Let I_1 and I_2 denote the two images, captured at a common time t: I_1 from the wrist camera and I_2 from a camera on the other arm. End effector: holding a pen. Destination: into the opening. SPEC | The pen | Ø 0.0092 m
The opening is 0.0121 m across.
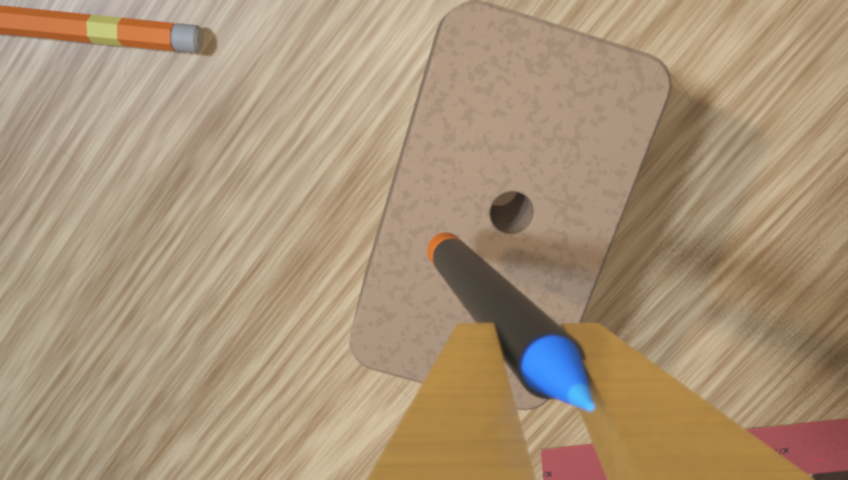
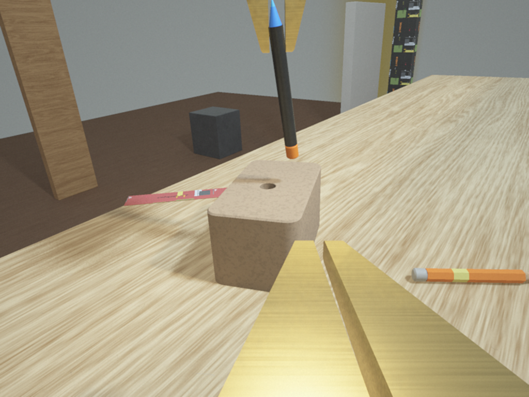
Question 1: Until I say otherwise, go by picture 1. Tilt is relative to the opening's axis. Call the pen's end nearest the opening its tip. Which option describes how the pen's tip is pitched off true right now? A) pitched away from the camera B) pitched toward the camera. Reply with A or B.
A

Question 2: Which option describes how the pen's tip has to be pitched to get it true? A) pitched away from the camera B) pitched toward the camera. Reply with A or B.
B

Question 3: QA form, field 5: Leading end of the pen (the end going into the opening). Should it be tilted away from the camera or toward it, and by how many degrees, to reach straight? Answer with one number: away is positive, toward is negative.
-5°

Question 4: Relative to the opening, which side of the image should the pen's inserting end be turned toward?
Right

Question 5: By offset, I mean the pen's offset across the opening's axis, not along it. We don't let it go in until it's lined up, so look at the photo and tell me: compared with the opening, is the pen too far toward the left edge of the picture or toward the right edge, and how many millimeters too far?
Toward the left edge, 19.7 mm

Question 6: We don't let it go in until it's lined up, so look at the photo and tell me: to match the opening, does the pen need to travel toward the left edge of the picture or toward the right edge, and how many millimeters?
Toward the right edge, 19.7 mm
